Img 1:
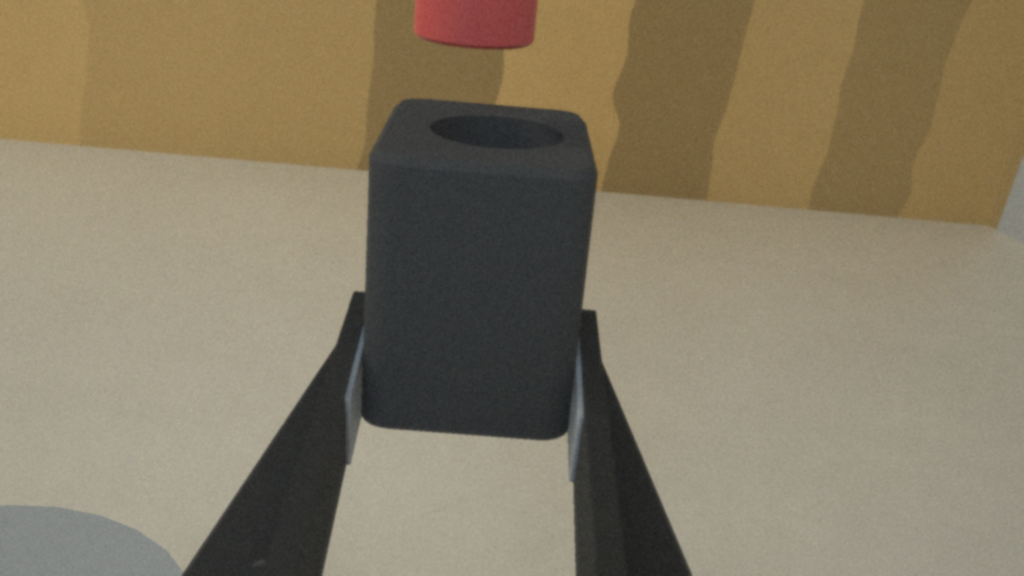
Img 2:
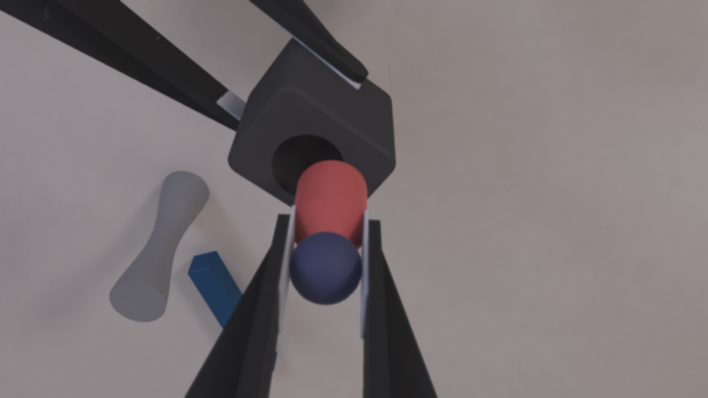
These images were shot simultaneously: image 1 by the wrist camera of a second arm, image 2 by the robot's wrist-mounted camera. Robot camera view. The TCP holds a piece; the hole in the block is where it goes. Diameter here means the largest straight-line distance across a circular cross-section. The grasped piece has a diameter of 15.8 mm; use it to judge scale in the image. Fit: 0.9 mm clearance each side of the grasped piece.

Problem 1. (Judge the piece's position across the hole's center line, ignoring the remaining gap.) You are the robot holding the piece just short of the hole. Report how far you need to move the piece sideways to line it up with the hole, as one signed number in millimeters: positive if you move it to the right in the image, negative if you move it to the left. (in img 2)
-6.2 mm
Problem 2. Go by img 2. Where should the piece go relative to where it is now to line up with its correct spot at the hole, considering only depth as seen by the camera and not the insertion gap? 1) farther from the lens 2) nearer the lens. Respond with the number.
1
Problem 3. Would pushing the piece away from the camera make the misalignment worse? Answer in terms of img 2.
No
